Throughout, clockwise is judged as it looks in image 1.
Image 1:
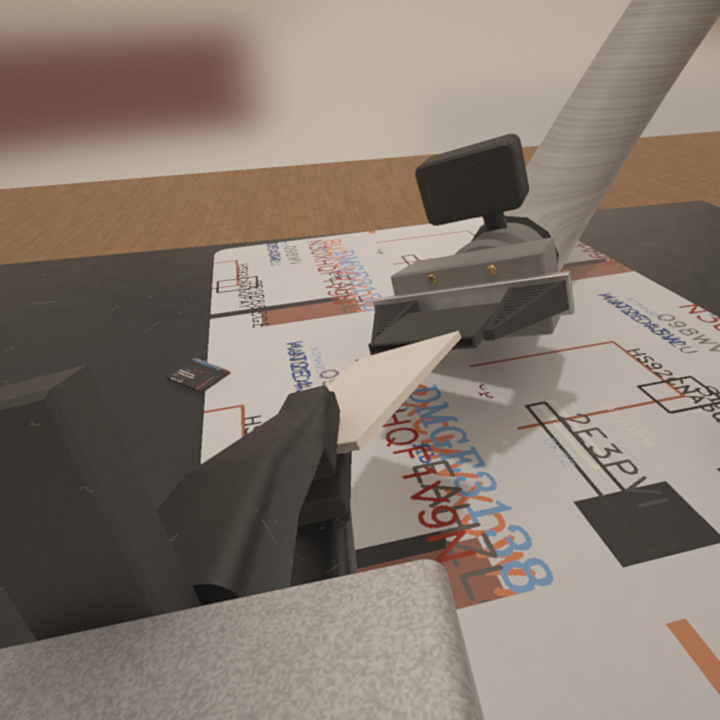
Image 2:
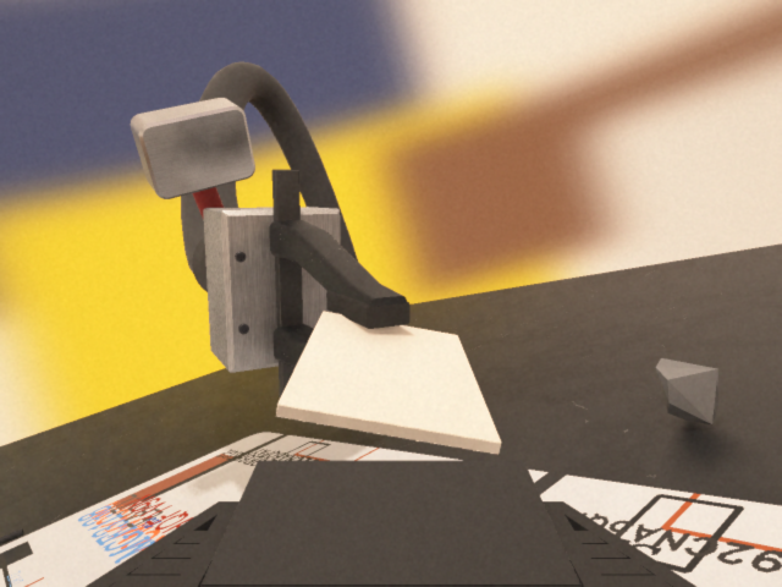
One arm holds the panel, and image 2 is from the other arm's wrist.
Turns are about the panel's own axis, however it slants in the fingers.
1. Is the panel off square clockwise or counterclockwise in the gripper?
Counterclockwise
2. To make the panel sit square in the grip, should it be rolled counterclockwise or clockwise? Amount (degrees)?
Clockwise, 10 deg
